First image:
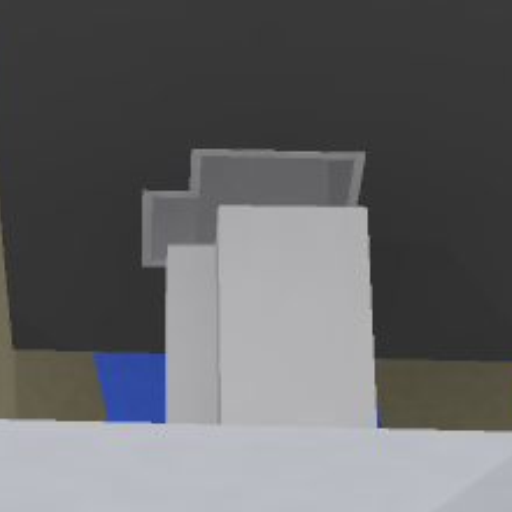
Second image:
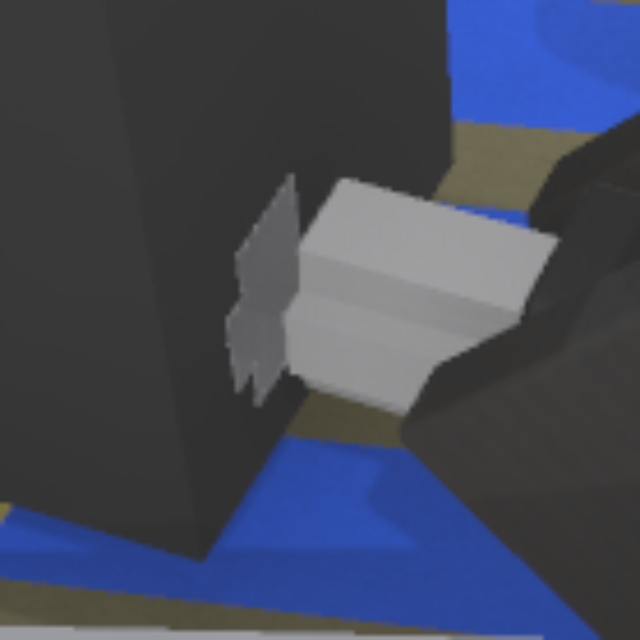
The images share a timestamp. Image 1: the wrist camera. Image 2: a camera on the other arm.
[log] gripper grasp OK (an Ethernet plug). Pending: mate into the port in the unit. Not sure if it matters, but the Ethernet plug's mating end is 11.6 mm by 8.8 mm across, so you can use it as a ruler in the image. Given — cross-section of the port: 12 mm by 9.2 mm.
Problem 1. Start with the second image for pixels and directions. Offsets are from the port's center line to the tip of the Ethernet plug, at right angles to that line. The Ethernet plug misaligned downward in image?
No
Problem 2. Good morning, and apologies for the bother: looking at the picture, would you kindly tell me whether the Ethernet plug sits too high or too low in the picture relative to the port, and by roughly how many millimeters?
Too high, by 1 mm
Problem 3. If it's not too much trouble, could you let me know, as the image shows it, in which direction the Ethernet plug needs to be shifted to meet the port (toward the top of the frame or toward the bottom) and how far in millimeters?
Toward the bottom of the frame, 1 mm
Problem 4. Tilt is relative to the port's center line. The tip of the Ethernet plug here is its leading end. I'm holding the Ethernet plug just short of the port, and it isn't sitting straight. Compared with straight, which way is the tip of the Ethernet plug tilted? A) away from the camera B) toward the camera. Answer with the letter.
B
